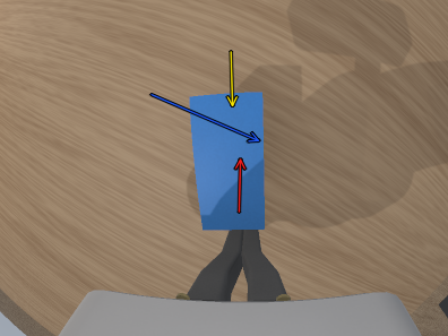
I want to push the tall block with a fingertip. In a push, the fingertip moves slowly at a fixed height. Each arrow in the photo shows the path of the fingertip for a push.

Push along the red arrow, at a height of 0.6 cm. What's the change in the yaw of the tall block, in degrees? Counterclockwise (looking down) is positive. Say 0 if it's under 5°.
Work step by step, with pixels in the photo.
The push goes from (239, 212) to (240, 159).
In the photo, it goes mostly up.
The center of mass is at (237, 149). Projected to the push's height, it's at (241, 142).
The push's line passes through the center of mass.
Pushing up, through the center of mass, slides it with almost no turn.
Answer: 0
